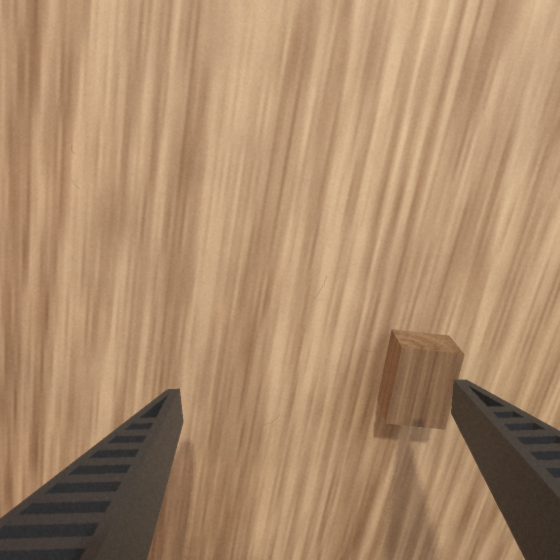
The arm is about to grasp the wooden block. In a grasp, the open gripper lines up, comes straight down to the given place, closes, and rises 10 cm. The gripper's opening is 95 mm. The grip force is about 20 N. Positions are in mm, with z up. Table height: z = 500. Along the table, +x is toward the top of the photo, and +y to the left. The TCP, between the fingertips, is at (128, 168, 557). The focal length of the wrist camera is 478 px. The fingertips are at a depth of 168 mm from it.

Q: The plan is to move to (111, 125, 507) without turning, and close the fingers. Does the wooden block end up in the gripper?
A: Yes

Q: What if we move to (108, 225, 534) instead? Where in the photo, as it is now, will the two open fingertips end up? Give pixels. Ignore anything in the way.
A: (58, 417) and (289, 409)

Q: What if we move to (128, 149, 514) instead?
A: (244, 351) and (462, 344)
